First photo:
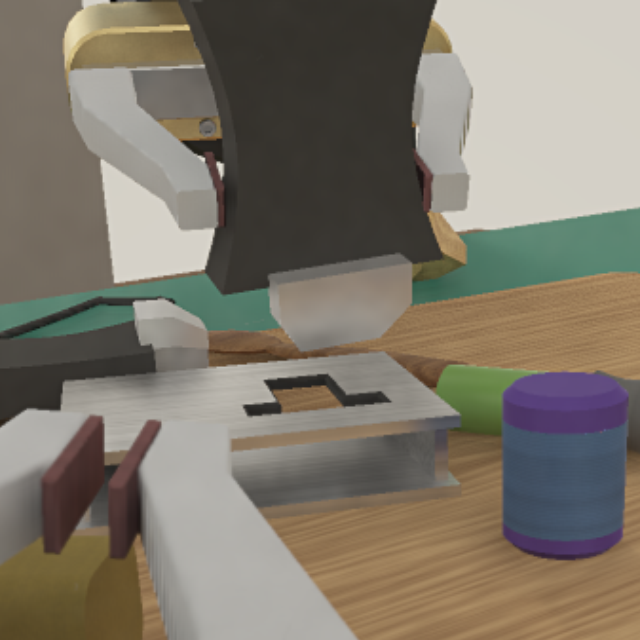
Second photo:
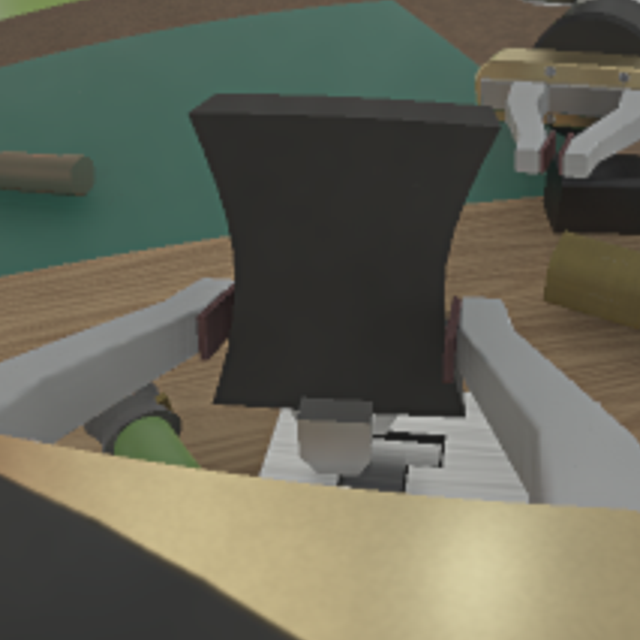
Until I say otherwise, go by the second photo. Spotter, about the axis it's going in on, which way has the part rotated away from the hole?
Counterclockwise

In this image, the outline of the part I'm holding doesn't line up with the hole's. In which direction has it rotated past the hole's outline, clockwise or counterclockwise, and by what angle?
Counterclockwise, 7°.

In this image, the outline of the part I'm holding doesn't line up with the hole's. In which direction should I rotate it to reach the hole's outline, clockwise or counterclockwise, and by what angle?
Clockwise, 7°.

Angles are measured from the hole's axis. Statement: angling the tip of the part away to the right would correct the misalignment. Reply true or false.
true

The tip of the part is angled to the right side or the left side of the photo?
It is angled to the left side.

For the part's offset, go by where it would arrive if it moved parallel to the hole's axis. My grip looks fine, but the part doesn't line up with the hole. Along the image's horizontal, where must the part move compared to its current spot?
To the right of it.

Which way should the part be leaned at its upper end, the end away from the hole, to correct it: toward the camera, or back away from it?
Toward the camera

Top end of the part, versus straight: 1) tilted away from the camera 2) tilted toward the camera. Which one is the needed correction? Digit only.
2

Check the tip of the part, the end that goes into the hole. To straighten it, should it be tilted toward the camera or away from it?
Away from it
